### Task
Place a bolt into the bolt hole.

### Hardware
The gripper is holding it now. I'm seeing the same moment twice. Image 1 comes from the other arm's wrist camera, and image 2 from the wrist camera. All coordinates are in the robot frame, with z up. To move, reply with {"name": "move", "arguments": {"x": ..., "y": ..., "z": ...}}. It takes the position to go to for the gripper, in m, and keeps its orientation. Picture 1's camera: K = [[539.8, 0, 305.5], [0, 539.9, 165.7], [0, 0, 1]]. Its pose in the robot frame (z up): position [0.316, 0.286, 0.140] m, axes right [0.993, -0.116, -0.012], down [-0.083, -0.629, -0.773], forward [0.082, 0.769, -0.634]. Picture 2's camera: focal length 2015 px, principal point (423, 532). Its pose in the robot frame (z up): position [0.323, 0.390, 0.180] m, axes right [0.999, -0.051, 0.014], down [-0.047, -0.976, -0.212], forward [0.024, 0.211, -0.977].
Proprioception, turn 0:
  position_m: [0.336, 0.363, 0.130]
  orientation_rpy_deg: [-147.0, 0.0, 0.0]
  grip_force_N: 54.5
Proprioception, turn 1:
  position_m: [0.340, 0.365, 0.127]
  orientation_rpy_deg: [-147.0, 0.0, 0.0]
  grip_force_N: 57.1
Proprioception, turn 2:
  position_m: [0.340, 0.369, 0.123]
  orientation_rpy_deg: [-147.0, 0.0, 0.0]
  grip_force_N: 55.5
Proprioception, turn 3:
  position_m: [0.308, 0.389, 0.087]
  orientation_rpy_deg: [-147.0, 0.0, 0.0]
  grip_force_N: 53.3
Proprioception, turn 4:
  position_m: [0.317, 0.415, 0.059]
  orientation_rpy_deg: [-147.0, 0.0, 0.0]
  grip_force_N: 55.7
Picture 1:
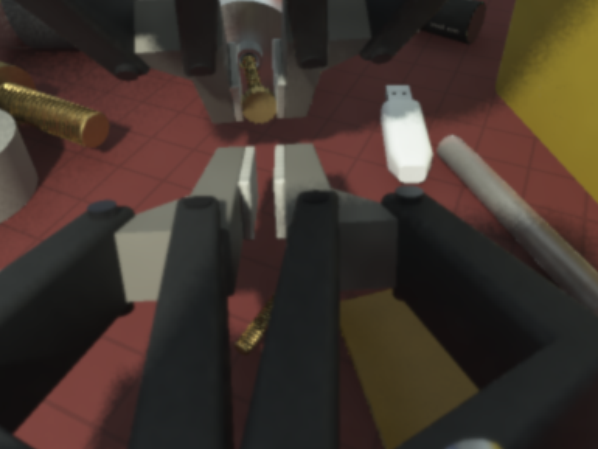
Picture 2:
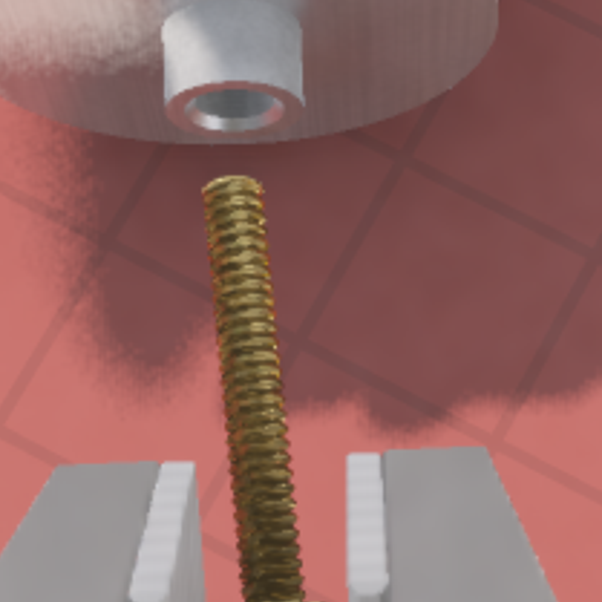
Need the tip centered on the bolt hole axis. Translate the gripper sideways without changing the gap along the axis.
{"name": "move", "arguments": {"x": 0.317, "y": 0.415, "z": 0.055}}
